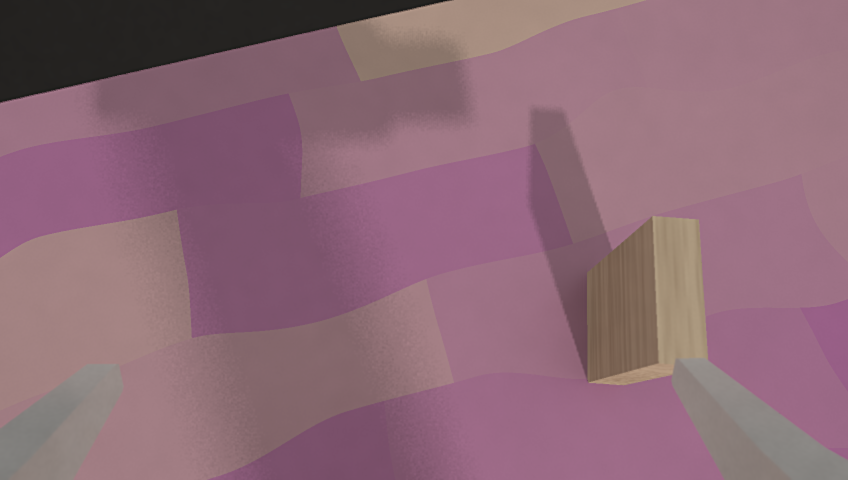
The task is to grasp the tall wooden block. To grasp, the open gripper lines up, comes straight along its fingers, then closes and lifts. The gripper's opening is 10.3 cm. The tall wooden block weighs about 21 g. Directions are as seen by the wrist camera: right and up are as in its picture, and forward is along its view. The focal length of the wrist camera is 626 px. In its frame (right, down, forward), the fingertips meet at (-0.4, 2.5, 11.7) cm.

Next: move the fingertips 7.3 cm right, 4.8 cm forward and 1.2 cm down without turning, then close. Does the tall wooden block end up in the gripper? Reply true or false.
false
